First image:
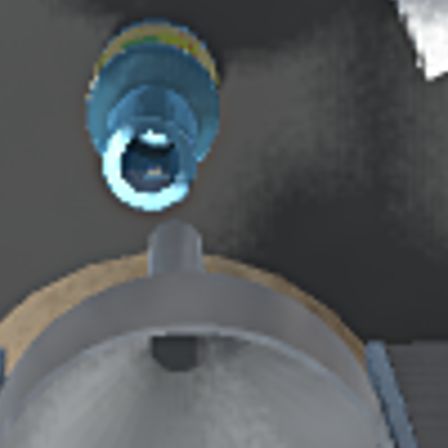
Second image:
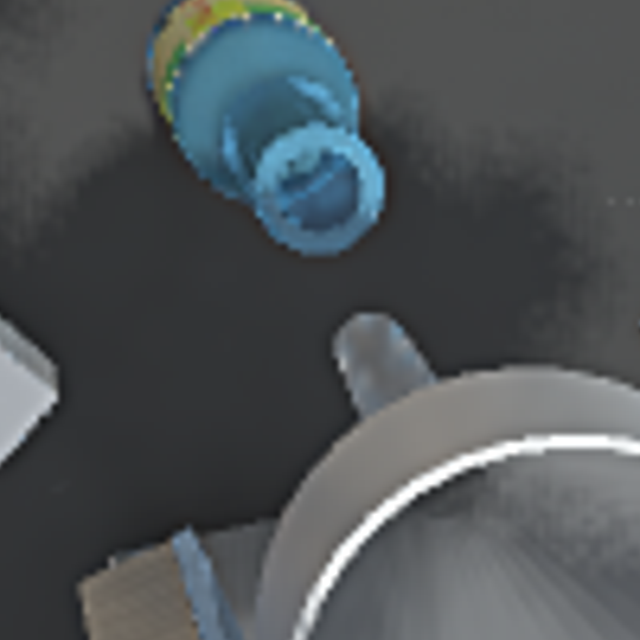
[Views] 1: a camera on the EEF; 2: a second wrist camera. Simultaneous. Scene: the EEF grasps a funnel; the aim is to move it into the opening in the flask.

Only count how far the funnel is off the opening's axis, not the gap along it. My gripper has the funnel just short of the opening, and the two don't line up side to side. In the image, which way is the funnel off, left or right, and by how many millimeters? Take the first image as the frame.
Right, 4.2 mm
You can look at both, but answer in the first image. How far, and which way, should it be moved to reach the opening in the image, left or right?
4.2 mm left
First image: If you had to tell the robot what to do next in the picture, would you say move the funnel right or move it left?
I'd say move it left.
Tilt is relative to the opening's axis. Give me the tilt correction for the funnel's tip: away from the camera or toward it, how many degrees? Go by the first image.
Away from the camera, 3°
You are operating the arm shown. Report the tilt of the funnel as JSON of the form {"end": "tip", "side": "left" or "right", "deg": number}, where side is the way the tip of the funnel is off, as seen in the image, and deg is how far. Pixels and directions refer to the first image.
{"end": "tip", "side": "left", "deg": 2}
